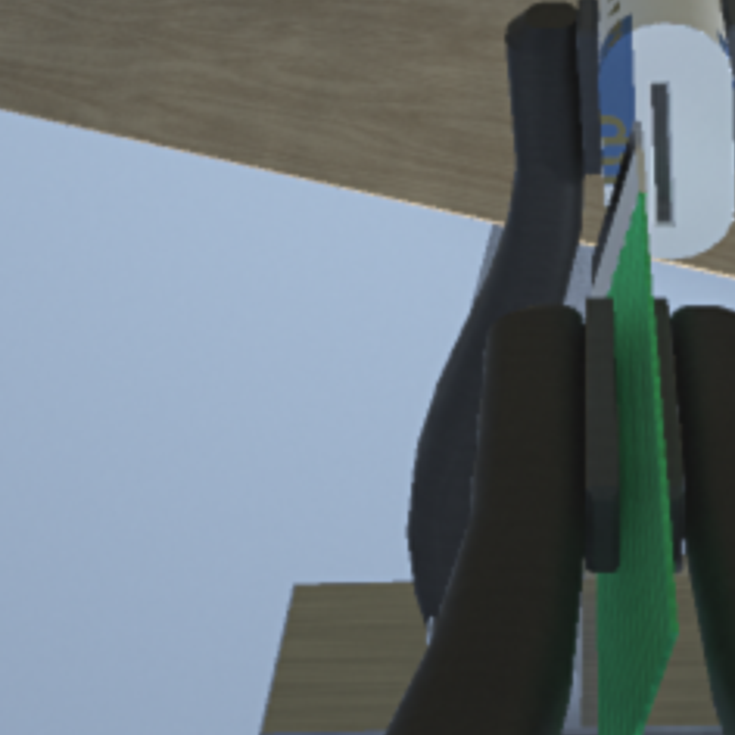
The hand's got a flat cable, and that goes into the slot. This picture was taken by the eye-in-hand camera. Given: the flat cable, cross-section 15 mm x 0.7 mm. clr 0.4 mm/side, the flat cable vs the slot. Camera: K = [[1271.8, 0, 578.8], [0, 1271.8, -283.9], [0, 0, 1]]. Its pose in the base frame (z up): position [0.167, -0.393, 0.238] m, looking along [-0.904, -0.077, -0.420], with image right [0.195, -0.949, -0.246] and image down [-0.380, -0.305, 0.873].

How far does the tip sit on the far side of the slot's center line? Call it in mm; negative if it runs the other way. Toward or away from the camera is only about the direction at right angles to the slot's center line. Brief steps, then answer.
Tip at x=616, y=192, slot at x=661, y=155
Gap along the axis ≈ 7.4 mm
Pushed straight in, it lands at x=615, y=141
Its miss has a component of 15.7 px toward the camera
Scale that way ≈ 8.94 px/mm
Offset = 15.7 / 8.94 = 1.8 mm
=> -1.8
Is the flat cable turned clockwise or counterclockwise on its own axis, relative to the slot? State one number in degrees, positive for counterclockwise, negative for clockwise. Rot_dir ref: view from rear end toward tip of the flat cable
-17
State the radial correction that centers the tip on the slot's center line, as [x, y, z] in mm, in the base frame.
[0.0, -4.7, 0.0]
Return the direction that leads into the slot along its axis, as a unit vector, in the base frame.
[-0.75, 0.00, -0.67]
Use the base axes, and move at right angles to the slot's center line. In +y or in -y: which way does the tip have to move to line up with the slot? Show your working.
Move right ≈ 4.4 mm, along [0.24, -0.93, -0.27]
Move away from the camera ≈ 1.8 mm, along [-0.62, -0.36, 0.70]
y: 4.4 × -0.93 + 1.8 × -0.36 = -4.7 mm
=> -y
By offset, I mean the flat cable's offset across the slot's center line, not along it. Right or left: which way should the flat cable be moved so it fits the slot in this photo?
right
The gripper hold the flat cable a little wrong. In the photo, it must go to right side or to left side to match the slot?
Right side
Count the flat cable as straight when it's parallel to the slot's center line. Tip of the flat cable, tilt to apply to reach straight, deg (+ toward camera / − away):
2°
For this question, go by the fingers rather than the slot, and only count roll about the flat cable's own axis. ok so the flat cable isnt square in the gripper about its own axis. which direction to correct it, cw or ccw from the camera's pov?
ccw
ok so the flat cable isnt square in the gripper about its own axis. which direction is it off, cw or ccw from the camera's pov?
cw
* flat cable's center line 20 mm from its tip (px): x=622, y=360
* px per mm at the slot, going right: 10.5
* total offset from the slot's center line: 4.7 mm
